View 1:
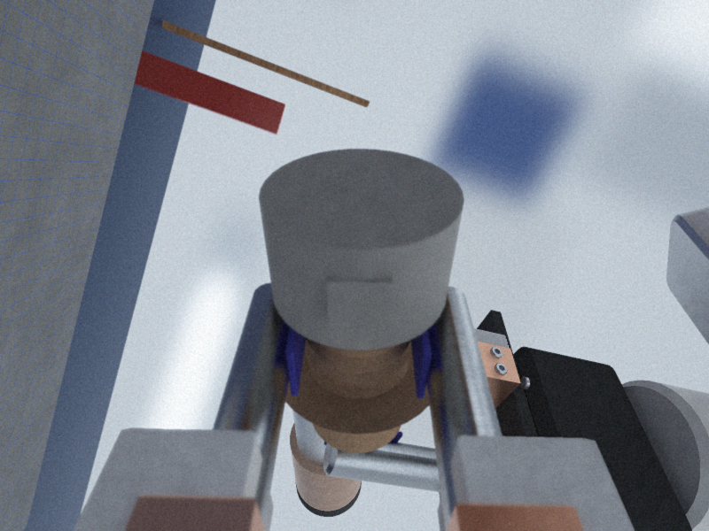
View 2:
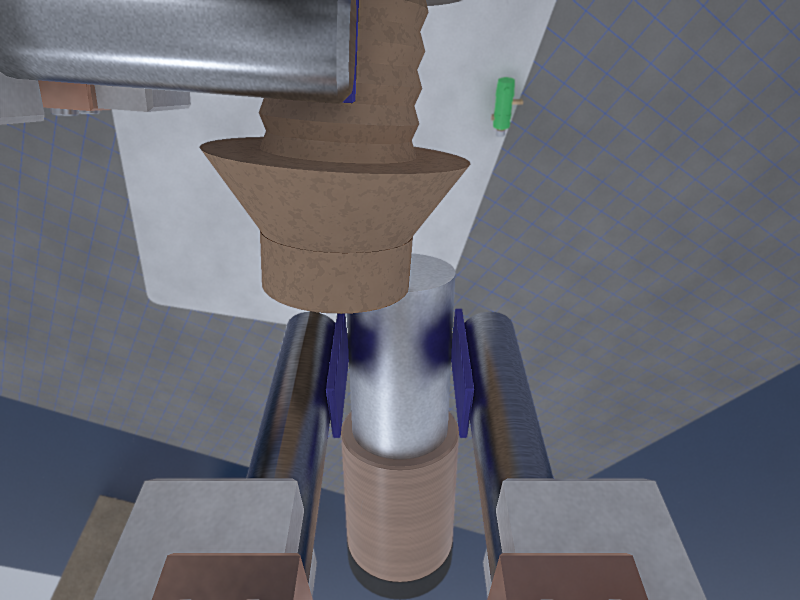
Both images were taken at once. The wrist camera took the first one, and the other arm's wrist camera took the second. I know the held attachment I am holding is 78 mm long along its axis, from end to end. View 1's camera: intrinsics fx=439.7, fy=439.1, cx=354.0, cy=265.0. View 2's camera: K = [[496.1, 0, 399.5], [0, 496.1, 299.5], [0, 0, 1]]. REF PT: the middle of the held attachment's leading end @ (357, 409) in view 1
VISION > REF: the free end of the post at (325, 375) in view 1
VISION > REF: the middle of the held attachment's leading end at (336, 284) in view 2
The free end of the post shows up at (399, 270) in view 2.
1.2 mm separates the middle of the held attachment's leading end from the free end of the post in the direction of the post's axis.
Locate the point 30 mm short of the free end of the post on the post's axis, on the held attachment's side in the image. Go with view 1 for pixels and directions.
(323, 317)
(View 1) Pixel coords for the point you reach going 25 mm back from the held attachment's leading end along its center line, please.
(358, 357)
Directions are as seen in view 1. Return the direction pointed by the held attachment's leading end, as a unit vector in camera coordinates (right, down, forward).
[-0.01, 0.79, 0.62]
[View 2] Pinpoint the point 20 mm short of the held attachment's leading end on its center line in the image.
(338, 185)
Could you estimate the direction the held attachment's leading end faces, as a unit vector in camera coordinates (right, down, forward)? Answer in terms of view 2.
[-0.07, 0.92, 0.39]
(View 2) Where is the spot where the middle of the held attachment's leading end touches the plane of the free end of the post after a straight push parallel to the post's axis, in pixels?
(336, 289)
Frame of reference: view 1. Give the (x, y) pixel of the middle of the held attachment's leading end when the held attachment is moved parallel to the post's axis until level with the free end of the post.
(357, 411)
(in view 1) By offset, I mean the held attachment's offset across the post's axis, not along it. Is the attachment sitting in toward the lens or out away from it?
in
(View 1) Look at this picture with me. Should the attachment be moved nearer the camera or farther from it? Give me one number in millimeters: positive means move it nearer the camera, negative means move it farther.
-13.3 mm
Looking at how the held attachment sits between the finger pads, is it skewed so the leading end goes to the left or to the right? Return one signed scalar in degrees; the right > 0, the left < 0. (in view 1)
0
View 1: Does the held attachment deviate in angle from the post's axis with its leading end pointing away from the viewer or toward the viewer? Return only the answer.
toward
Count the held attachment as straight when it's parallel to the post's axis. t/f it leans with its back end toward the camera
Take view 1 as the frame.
false
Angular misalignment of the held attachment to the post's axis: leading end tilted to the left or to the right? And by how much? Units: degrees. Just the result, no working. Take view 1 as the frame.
right, 1°
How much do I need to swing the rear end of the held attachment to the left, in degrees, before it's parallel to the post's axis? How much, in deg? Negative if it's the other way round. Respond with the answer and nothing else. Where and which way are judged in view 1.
-1
